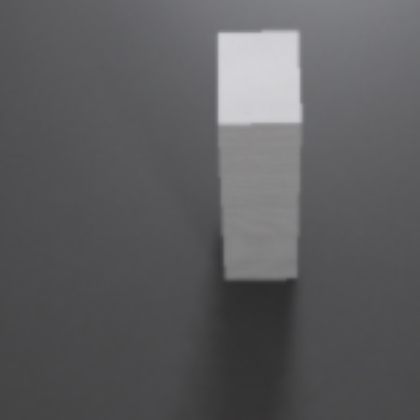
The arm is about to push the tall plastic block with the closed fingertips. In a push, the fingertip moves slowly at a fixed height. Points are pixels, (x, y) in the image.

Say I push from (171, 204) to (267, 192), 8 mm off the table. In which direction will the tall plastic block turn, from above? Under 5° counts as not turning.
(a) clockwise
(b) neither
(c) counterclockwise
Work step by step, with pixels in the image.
In the image, it goes mostly right.
The center of mass is at (259, 162). Projected to the push's height, it's at (259, 224).
The push's line passes above the center of mass.
Pushing right, above the center of mass, turns it clockwise.
Answer: a
